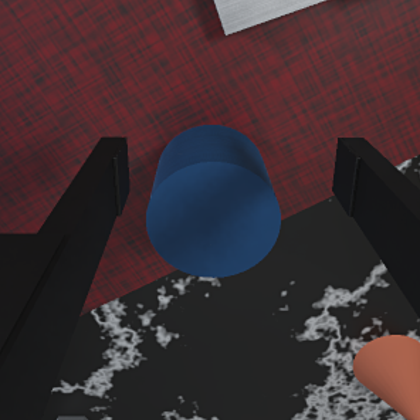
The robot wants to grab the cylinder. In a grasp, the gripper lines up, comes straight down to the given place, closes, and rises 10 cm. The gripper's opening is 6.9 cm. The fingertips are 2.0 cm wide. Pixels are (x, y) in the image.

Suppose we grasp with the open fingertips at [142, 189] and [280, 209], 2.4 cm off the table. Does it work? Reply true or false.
true
